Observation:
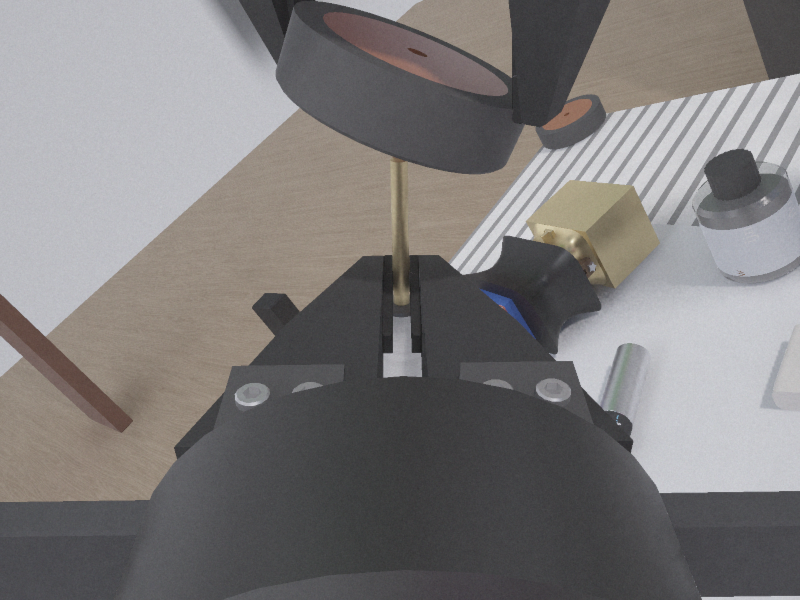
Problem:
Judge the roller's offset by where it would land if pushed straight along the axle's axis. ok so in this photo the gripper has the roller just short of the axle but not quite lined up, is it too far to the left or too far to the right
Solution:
too far to the left
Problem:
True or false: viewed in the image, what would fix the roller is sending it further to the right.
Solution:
True
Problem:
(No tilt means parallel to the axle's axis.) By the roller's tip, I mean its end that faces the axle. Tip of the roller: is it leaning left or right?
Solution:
Left.
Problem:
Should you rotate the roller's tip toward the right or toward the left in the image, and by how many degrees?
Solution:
Toward the right, 22°
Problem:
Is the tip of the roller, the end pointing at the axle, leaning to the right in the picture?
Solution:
No
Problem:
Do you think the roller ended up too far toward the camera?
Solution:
Yes
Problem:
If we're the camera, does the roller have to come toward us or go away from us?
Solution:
away from us
